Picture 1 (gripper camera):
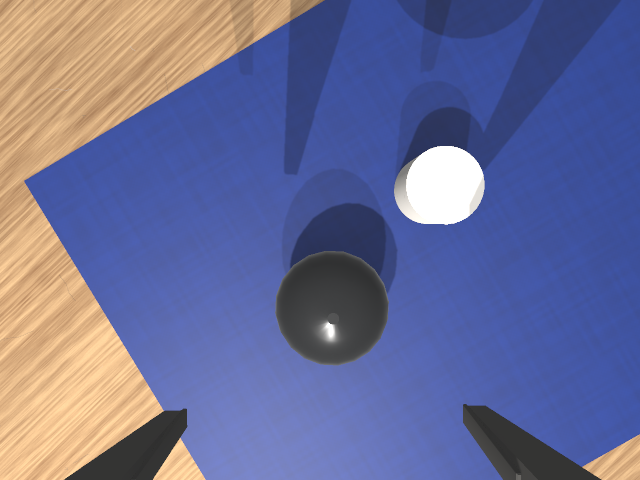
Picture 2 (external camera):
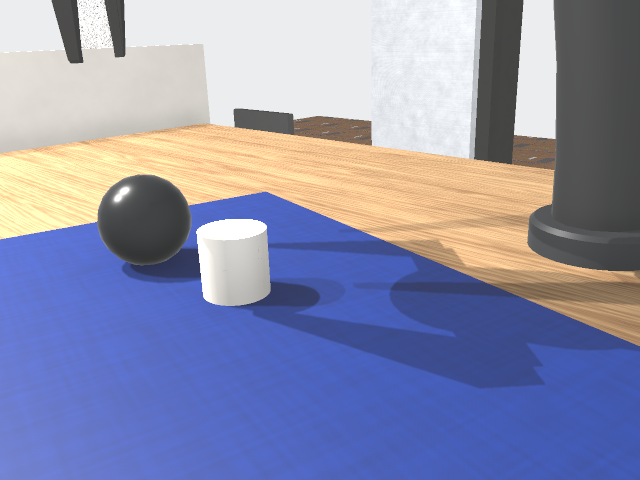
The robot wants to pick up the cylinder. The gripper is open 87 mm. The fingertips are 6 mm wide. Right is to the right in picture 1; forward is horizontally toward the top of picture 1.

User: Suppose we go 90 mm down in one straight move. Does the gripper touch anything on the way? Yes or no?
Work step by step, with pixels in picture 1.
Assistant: Path of the gripper's tip: [324, 415] to [323, 341]
Height above the table: 133 mm to 43 mm
Nothing is in the way.
Answer: No
